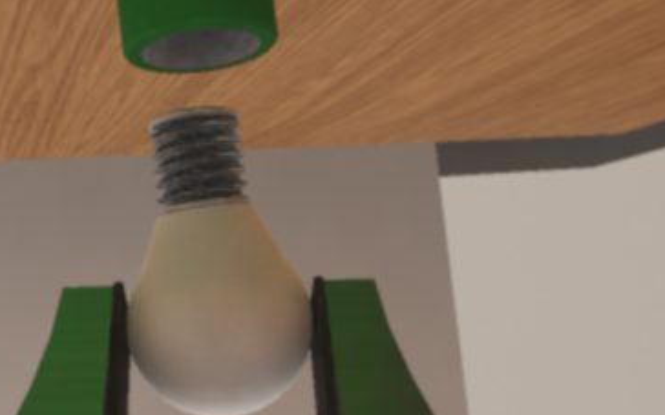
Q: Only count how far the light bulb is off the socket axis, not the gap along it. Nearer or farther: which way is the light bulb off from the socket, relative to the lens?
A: Farther

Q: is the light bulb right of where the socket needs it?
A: no

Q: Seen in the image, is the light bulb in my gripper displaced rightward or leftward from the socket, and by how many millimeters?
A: Leftward, 1.7 mm
